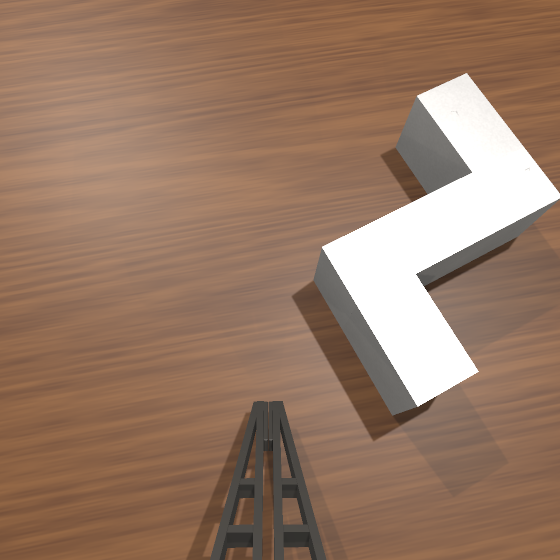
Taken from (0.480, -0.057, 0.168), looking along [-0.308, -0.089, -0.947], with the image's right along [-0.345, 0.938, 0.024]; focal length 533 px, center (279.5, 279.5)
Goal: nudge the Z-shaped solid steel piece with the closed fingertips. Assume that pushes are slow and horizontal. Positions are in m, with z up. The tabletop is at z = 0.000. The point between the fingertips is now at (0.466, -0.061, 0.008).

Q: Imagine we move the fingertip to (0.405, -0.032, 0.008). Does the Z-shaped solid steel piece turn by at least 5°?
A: No.

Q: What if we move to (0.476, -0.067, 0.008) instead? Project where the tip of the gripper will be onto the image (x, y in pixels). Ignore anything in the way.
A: (236, 434)

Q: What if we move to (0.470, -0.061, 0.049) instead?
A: (262, 405)

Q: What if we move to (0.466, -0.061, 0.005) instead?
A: (268, 407)
